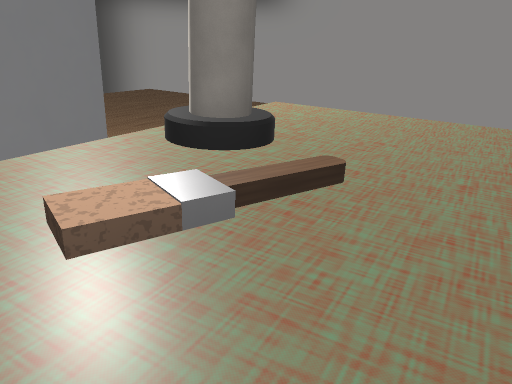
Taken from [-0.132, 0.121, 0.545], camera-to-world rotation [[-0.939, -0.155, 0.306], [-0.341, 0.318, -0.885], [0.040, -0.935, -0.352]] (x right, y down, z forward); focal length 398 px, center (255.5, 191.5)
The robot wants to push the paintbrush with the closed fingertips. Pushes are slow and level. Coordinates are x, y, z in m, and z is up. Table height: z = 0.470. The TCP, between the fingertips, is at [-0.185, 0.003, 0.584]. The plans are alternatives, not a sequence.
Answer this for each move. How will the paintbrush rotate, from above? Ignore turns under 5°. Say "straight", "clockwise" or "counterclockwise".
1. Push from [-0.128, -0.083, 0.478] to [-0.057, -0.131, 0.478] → counterclockwise
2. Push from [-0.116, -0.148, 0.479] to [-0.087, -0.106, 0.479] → straight
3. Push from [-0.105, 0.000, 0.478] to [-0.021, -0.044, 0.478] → clockwise
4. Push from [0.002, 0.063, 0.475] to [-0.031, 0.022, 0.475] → straight
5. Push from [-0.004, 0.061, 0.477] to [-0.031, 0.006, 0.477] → straight
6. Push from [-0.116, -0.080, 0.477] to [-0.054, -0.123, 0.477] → counterclockwise
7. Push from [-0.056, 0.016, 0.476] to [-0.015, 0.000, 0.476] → clockwise
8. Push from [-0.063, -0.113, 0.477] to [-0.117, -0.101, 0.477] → clockwise
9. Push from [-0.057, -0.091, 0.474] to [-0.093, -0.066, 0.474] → clockwise
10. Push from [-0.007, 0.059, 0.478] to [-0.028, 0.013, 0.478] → straight
